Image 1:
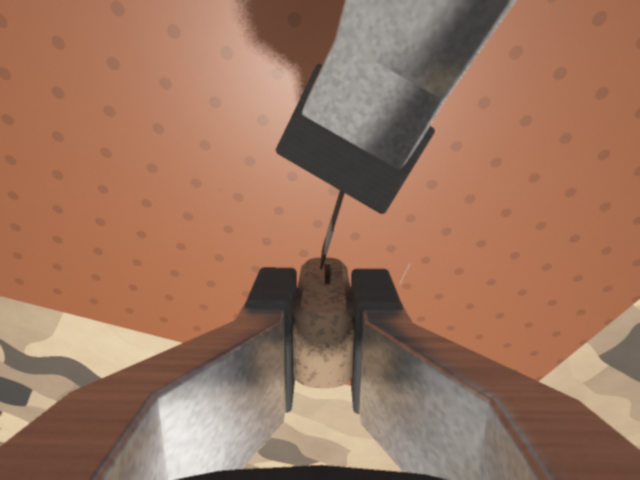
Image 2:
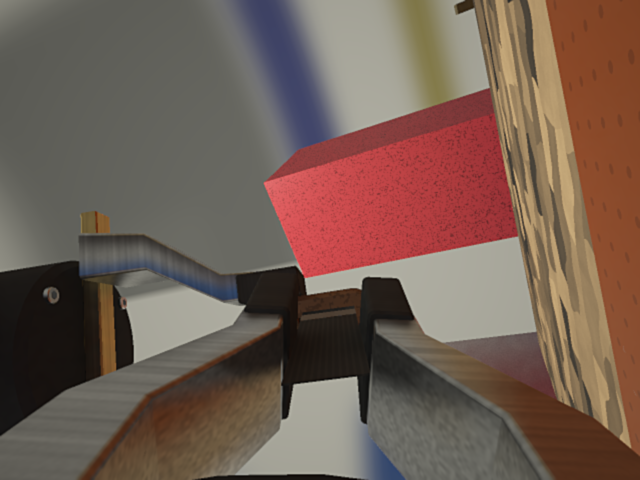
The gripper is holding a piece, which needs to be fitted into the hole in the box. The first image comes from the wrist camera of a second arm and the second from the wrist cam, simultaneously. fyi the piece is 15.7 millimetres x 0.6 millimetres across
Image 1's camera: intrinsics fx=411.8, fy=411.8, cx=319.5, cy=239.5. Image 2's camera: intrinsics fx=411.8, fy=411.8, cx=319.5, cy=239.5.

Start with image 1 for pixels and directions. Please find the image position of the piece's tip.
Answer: (322, 258)
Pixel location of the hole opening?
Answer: (327, 272)
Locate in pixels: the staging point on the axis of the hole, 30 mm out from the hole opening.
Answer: (329, 153)
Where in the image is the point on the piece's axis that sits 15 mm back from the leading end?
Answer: (338, 203)
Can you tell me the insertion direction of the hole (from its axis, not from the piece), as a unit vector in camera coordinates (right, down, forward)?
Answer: [-0.01, 0.97, 0.26]
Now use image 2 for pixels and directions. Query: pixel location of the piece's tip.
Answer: (328, 309)
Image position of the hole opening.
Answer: (324, 316)
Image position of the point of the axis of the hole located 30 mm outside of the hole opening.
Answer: (323, 312)
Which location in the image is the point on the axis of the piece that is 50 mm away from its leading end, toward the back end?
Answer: (325, 372)
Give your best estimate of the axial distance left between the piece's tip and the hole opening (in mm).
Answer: 3 mm
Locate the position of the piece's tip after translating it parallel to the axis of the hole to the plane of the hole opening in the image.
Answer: (328, 310)
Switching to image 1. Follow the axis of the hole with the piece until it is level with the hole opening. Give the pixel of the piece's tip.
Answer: (321, 270)
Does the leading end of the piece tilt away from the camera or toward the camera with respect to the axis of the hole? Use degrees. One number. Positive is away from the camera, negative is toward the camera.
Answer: +3
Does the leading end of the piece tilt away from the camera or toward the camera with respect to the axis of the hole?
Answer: Away
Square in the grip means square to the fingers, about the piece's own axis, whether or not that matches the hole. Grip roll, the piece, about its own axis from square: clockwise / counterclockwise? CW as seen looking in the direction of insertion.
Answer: Counterclockwise
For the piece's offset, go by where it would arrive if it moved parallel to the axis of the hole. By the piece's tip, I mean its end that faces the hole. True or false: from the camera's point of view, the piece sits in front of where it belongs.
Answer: False
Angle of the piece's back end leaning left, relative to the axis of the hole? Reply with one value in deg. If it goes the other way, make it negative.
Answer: -15
